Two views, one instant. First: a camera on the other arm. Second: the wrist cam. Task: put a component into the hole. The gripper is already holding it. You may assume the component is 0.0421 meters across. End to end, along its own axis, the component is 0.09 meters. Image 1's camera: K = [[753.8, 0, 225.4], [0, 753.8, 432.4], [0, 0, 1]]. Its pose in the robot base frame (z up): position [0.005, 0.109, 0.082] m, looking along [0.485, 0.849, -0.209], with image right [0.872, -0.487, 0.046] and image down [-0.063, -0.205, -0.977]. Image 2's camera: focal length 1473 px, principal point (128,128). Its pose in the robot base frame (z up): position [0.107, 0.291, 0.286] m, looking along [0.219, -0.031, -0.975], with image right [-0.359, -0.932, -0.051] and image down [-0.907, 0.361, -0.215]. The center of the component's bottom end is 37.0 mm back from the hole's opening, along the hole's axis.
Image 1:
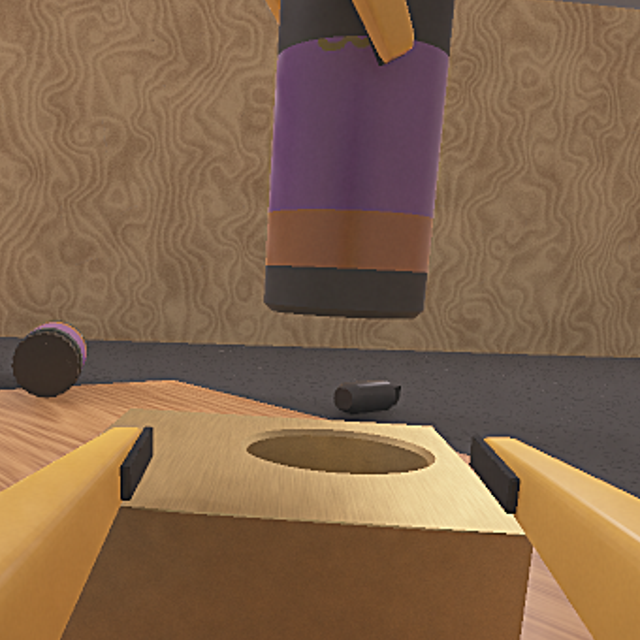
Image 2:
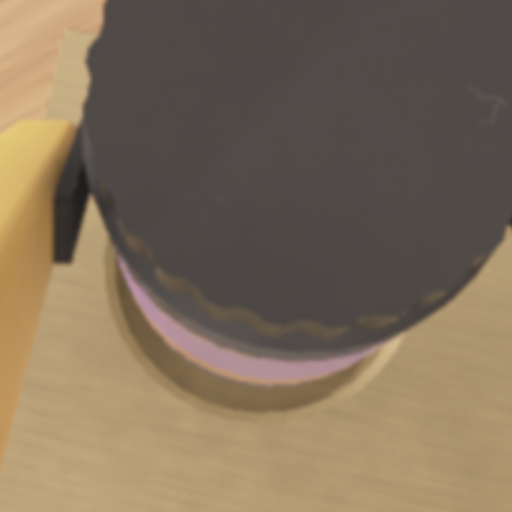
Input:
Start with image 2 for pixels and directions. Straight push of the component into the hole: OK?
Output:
Yes. It's lined up and straight, so push it straight in.
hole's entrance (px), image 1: (336,448)
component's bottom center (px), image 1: (341,313)
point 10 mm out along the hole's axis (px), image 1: (339,413)
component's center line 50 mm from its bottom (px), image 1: (357,114)
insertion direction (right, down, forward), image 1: [-0.05, 0.98, 0.21]
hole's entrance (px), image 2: (260,263)
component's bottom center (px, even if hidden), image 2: (268,241)
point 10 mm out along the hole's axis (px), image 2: (262,255)
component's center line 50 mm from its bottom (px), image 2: (287,178)
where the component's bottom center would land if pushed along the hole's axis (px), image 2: (259,271)
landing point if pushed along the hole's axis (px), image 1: (331,448)
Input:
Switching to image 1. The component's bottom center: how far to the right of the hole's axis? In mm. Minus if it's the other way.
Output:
-1.4
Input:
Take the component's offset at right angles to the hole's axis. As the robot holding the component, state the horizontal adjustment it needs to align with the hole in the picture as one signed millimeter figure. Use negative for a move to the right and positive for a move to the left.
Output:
-1.4 mm
